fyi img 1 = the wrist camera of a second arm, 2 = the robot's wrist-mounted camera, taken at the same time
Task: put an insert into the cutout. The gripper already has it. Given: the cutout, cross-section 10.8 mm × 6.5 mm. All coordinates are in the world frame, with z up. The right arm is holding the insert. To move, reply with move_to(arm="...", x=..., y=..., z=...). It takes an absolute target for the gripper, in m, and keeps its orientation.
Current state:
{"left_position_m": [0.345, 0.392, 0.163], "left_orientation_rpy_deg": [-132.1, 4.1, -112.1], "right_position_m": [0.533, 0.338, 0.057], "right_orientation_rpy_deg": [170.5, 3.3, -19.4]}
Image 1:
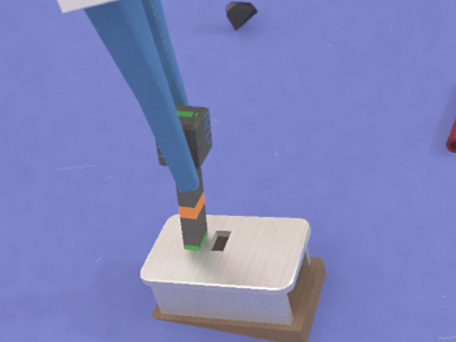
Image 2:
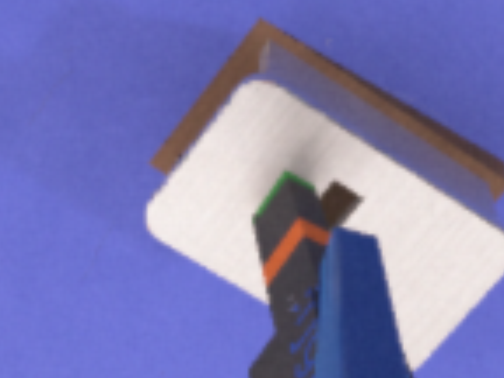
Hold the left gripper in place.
move_to(arm="left", x=0.345, y=0.392, z=0.163)
